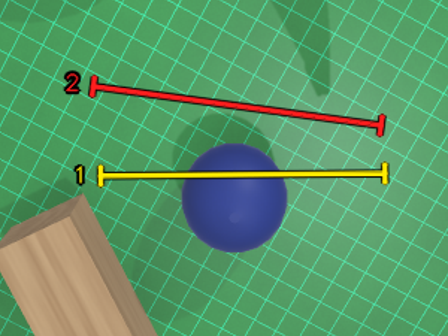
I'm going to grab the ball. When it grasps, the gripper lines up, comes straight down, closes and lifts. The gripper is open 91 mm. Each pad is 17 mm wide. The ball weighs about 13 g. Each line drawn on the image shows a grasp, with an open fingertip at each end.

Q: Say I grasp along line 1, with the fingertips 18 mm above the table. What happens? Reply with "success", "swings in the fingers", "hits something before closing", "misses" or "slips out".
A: success
